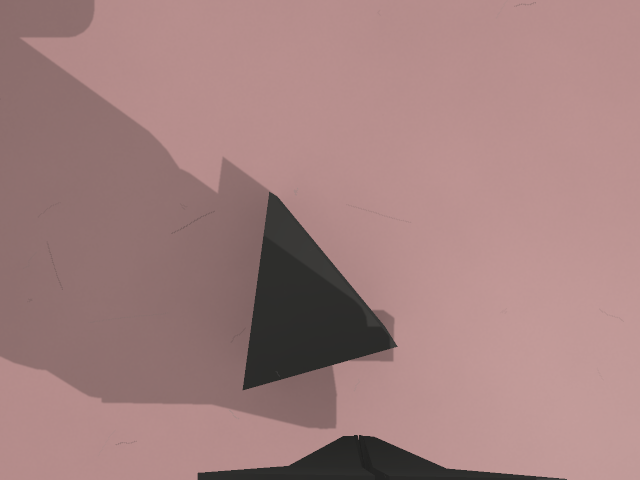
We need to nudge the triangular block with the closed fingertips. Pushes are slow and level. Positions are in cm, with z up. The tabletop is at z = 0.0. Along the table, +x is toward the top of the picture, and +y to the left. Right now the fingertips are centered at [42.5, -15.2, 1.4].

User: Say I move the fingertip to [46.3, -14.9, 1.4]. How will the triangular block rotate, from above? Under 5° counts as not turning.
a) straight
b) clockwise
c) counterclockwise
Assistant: c

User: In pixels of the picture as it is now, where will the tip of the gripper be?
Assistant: [343, 296]

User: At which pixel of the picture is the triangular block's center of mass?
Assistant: [304, 302]

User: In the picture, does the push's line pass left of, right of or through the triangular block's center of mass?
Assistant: Right of it
